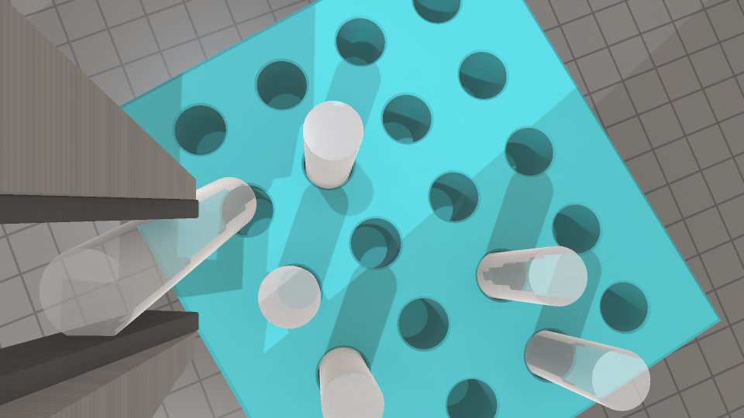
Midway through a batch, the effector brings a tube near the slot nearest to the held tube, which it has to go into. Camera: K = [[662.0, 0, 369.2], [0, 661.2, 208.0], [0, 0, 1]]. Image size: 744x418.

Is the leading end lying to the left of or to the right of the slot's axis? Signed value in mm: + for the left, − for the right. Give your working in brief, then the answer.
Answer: Leading end at (231, 202), slot at (247, 210)
Gap along the axis ≈ 10.5 mm
Pushed straight in, it lands at (239, 208)
Its miss has a component of 8.3 px to the left
Scale that way ≈ 5.64 px/mm
Offset = 8.3 / 5.64 = 1.5 mm
Final answer: 1.5
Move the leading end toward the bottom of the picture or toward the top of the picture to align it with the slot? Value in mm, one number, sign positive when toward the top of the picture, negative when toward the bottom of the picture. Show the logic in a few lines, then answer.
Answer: Leading end at (231, 202), slot at (247, 210)
Gap along the axis ≈ 10.5 mm
Pushed straight in, it lands at (239, 208)
Its miss has a component of 1.6 px toward the top of the picture
Scale that way ≈ 5.54 px/mm
Offset = 1.6 / 5.54 = 0.3 mm
Final answer: -0.3
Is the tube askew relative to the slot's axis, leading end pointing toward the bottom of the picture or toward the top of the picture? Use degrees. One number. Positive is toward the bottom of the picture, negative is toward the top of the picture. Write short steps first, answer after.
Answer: Leading end at (231, 202)
50 mm back along its center line: (92, 292)
If it were straight, that would be at (163, 142)
The difference has a component of 148.3 px toward the bottom of the picture
At about 11.19 px/mm, that's 148.3 / 11.19 = 13.3 mm
Its rear end leans asin(13.3 / 50) = 15° that way, so its leading end points toward the top of the picture
Final answer: -15
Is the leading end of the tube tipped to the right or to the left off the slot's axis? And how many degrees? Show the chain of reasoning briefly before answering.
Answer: Leading end at (231, 202)
50 mm back along its center line: (92, 292)
If it were straight, that would be at (163, 142)
The difference has a component of 72.6 px to the left
At about 11.54 px/mm, that's 72.6 / 11.54 = 6.3 mm
Its rear end leans asin(6.3 / 50) = 7° that way, so its leading end points to the right
Final answer: 7° right
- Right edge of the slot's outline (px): (273, 210)
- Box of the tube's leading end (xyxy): [208, 179, 255, 225]
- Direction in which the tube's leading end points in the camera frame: [0.04, -0.17, 0.98]
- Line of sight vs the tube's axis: 17°
